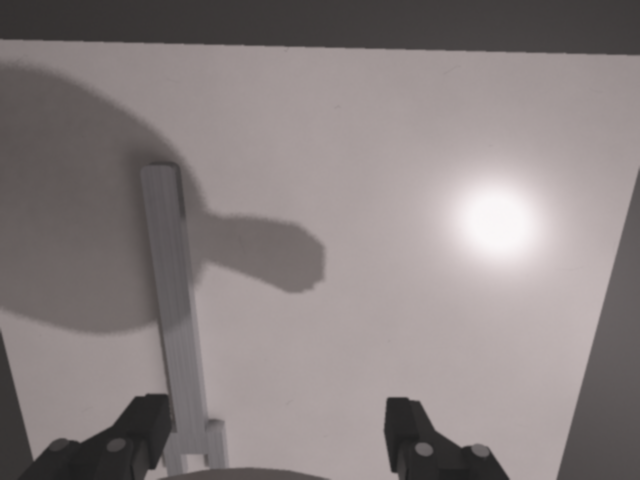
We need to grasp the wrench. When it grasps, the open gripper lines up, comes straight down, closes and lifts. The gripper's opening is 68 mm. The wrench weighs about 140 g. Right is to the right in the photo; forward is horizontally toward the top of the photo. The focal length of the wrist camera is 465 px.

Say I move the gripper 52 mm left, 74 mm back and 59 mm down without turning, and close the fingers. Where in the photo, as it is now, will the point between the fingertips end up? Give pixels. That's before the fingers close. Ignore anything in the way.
(186, 451)

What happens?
It's held firmly, and lifts cleanly.

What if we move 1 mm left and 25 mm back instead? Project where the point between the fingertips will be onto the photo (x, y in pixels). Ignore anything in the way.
(277, 473)

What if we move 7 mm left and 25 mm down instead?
(264, 366)

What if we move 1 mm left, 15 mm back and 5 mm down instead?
(276, 437)
